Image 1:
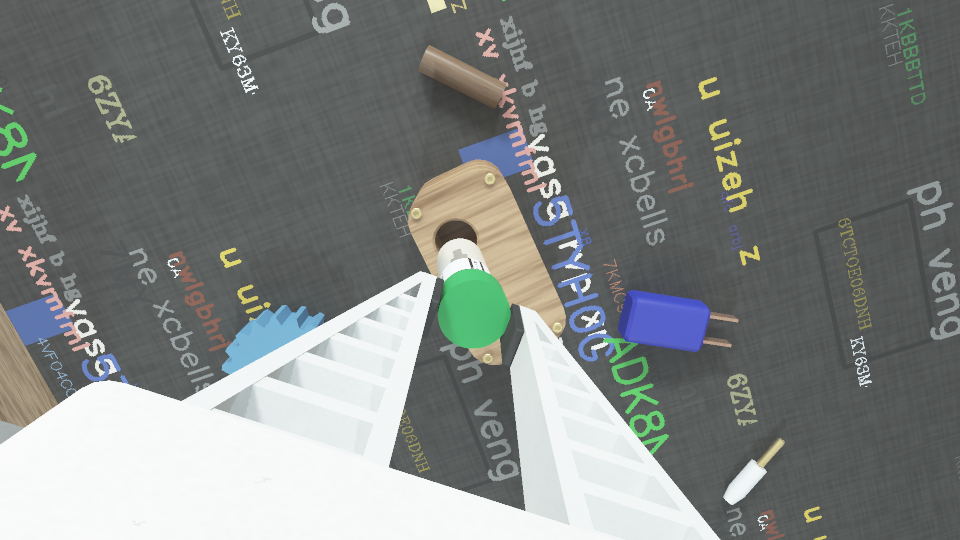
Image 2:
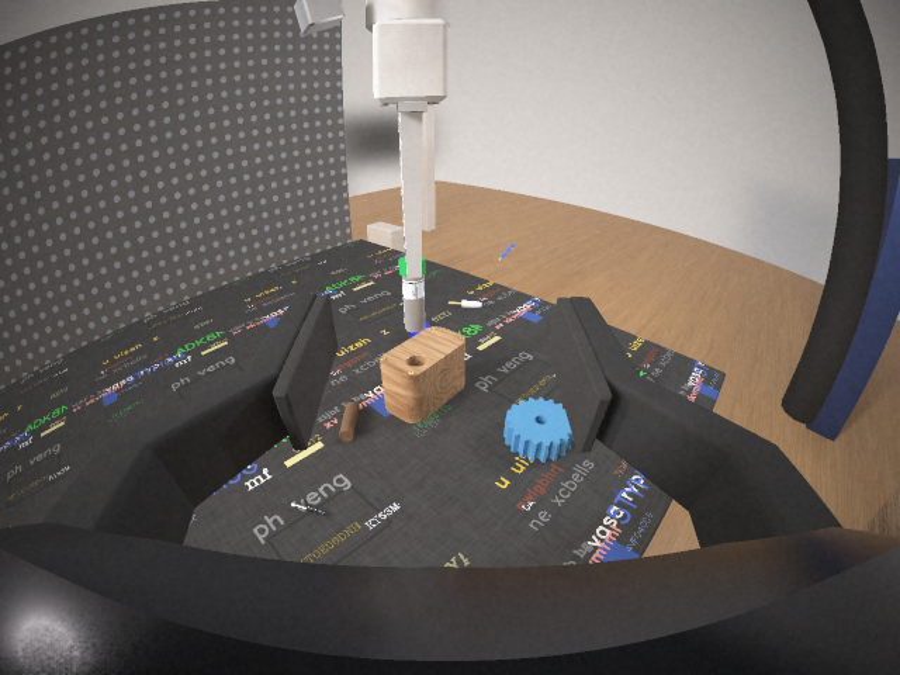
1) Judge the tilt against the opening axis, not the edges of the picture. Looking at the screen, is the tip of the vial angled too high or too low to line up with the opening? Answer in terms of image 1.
Too high
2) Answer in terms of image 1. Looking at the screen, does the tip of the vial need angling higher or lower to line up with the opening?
Lower
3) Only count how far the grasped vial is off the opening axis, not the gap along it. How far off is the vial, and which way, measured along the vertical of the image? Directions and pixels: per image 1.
0.8 mm toward the bottom
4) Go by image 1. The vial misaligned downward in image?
Yes
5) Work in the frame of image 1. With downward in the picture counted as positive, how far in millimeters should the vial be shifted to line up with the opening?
-0.8 mm
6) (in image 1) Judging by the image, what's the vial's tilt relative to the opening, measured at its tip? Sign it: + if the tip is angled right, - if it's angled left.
-4°
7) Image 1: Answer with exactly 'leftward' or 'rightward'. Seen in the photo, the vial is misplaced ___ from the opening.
rightward
